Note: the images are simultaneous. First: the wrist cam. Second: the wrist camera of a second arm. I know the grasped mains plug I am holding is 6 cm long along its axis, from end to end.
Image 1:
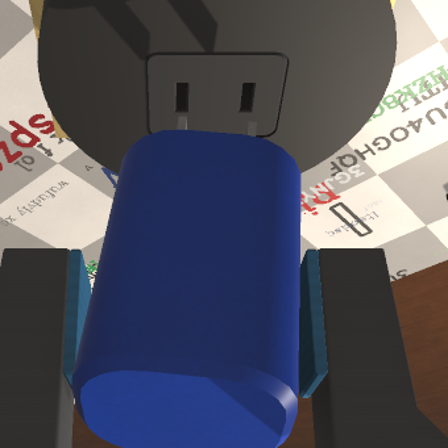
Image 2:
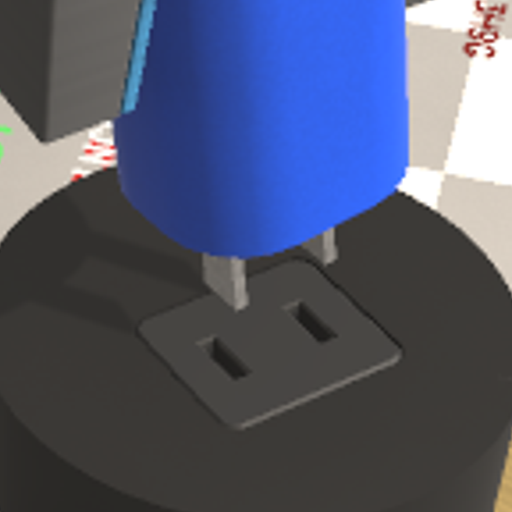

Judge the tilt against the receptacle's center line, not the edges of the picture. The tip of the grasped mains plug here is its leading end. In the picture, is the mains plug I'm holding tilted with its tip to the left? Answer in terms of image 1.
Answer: No
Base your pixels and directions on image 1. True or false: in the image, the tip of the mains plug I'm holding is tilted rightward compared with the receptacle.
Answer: True
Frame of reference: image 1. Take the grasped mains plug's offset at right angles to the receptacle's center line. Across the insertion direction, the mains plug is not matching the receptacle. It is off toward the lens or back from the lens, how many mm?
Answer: Toward the lens, 1.1 mm.
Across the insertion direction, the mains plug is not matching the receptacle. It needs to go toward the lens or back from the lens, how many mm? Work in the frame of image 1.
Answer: Back from the lens, 1.1 mm.
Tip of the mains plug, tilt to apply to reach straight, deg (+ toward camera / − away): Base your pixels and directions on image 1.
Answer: 6°
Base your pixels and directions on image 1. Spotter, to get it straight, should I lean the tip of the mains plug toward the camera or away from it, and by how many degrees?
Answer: Toward the camera, 6°
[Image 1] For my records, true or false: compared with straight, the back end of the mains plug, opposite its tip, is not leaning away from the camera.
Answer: True
